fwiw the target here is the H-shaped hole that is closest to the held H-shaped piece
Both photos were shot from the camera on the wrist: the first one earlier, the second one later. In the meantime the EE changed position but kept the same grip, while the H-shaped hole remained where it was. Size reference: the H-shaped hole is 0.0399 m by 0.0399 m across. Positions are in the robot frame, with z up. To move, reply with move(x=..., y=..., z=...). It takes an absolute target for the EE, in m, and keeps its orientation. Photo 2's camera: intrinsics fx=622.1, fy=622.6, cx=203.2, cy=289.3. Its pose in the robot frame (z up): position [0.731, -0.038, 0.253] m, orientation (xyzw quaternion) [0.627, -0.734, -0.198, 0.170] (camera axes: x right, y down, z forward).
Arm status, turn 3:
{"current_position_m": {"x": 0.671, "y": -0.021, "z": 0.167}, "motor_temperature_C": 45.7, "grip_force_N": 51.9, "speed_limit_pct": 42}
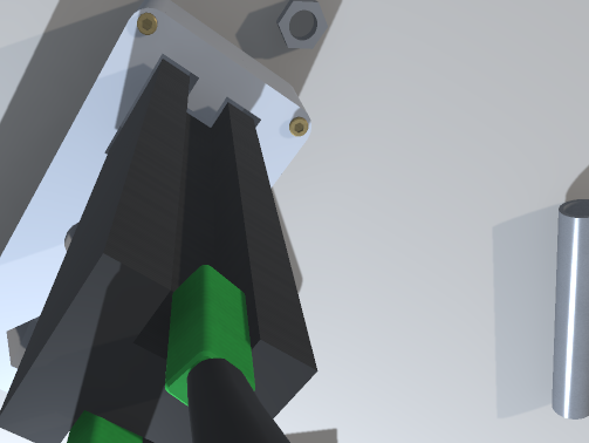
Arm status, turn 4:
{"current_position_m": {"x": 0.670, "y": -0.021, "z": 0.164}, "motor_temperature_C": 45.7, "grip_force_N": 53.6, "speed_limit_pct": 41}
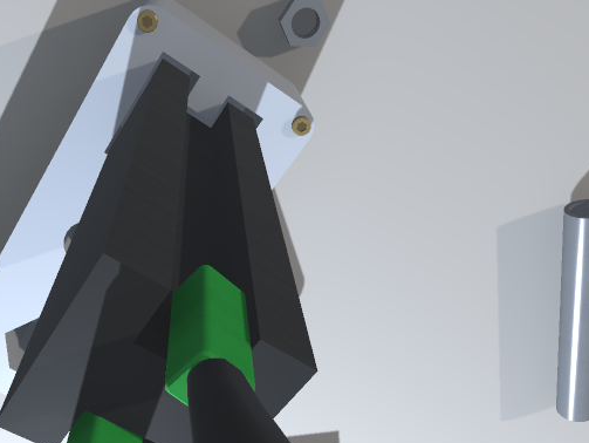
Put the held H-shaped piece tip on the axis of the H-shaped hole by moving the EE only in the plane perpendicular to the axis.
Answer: move(x=0.669, y=-0.022, z=0.164)

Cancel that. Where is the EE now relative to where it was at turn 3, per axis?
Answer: {"x": -0.001, "y": 0.000, "z": -0.003}
